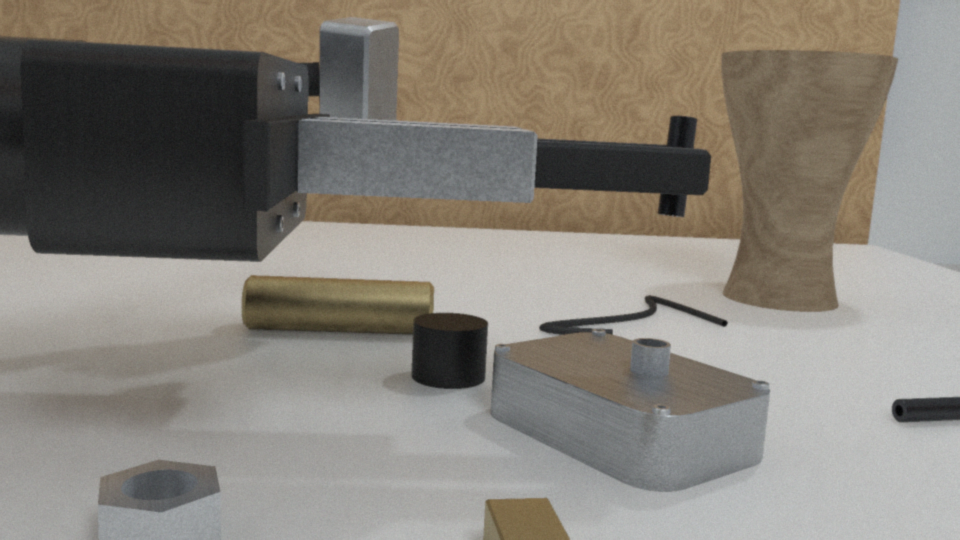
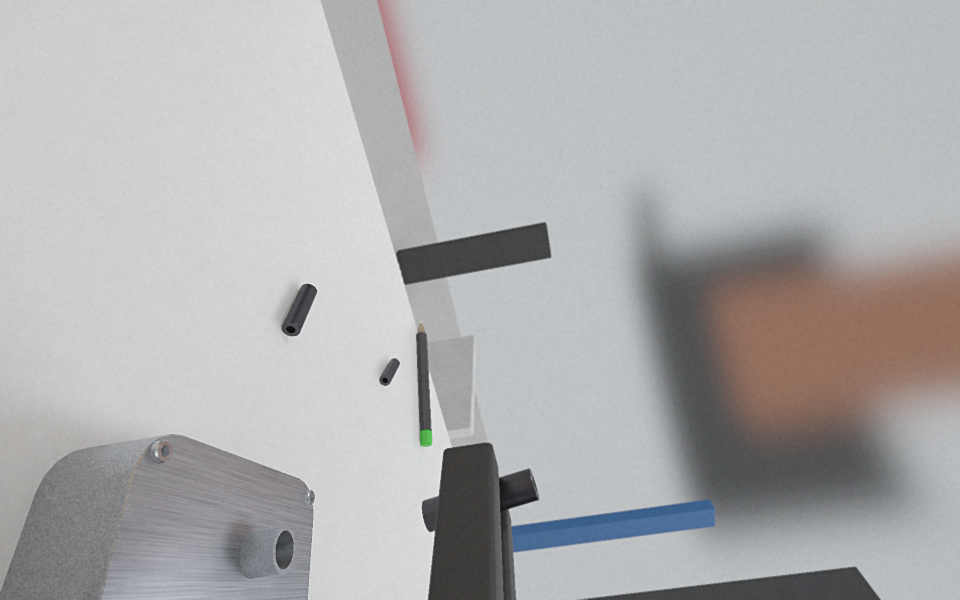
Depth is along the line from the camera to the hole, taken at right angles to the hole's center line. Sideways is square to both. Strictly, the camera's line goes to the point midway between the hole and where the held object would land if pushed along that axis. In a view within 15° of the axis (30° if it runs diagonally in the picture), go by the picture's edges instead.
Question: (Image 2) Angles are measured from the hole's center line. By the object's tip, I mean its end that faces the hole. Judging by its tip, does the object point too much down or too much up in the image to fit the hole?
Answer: down
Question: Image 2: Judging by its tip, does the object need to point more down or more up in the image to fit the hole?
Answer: up
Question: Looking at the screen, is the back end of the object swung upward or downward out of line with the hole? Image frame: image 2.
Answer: upward
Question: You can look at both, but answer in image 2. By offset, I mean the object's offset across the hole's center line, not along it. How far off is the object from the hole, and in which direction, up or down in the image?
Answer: 3.4 mm up
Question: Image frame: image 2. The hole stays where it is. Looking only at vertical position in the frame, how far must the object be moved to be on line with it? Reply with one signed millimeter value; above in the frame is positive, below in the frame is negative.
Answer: -3.4 mm
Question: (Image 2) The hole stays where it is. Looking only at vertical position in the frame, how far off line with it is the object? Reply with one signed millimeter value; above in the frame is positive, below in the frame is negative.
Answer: +3.4 mm
